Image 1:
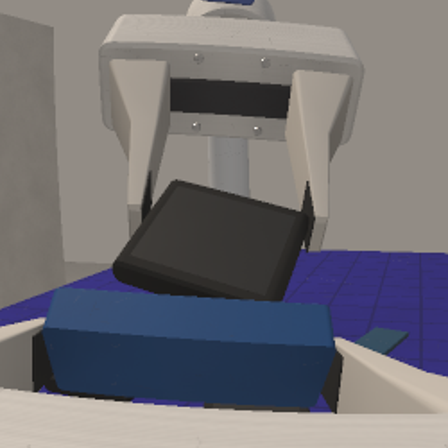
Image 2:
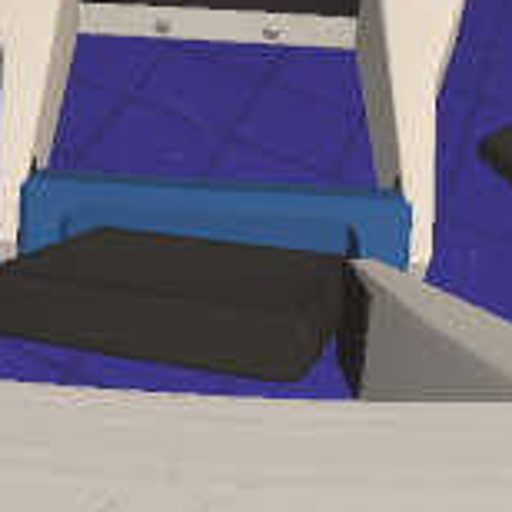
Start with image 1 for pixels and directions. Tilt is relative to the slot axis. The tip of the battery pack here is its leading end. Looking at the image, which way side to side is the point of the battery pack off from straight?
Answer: Left
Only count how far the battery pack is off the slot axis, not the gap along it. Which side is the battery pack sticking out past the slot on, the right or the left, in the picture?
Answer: left
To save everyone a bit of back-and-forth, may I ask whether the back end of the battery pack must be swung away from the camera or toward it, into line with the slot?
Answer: Away
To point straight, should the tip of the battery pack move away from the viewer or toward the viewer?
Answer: toward
